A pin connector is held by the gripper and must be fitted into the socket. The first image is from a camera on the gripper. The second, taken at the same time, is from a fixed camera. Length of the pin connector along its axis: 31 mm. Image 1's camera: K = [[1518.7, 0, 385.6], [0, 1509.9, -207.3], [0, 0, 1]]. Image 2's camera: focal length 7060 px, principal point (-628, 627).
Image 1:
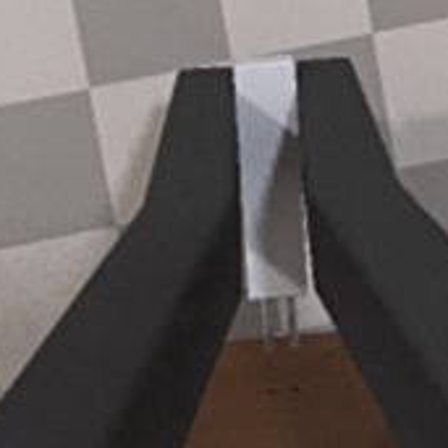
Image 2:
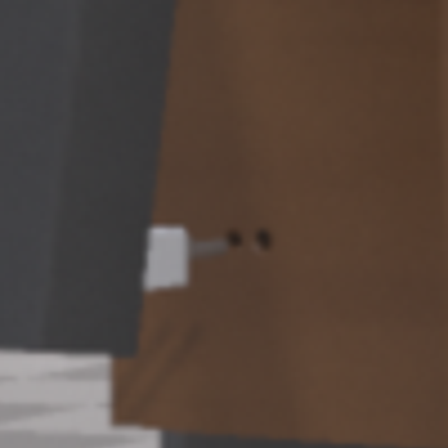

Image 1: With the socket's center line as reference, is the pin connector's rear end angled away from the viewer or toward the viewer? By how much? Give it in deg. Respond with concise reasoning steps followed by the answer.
If it were straight, the pin connector would be seen about 66° from end-on
It's seen about 66° from end-on
Its rear end leans 66 - 66 = 0°
Final answer: 0°
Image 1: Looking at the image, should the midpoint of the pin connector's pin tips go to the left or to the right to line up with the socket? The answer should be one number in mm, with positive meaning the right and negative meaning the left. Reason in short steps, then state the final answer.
Tip at (282, 348), socket at (284, 388)
Gap along the axis ≈ 4.4 mm
Pushed straight in, it lands at (284, 388)
Its miss has a component of 0.0 px to the left
Scale that way ≈ 9.67 px/mm
Offset = 0.0 / 9.67 = 0.0 mm
Final answer: 0.0
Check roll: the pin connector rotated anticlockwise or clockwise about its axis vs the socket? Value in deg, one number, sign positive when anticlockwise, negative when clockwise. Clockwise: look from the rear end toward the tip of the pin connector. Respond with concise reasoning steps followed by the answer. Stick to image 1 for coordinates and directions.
Across its tip, its midline runs from (265, 349) to (298, 346)
Matched to the socket, that would run from (265, 349) to (298, 346)
So it's rolled about 0°
Final answer: 0
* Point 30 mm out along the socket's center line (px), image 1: (267, 107)
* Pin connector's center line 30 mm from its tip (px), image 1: (264, 65)
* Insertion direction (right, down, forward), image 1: [0.05, 1.00, 0.07]
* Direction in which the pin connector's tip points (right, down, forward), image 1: [0.06, 1.00, 0.07]
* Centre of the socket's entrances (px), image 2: (247, 240)
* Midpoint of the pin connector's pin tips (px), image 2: (206, 246)
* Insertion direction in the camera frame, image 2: [0.70, -0.12, 0.71]
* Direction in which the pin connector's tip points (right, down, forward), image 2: [0.70, -0.12, 0.71]
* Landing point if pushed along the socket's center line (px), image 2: (247, 240)
